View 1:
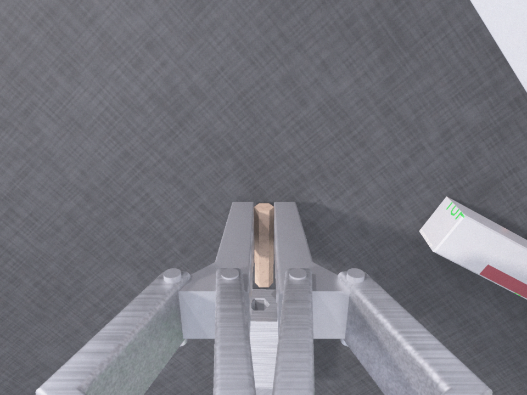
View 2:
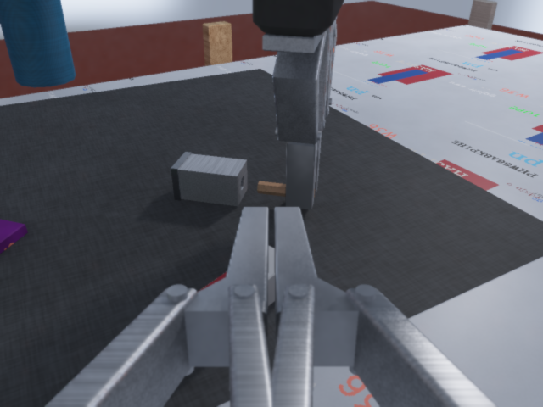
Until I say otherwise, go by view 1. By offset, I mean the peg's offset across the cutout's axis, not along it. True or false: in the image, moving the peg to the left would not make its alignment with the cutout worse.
True

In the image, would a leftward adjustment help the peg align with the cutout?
Yes

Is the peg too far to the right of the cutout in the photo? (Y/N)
Y
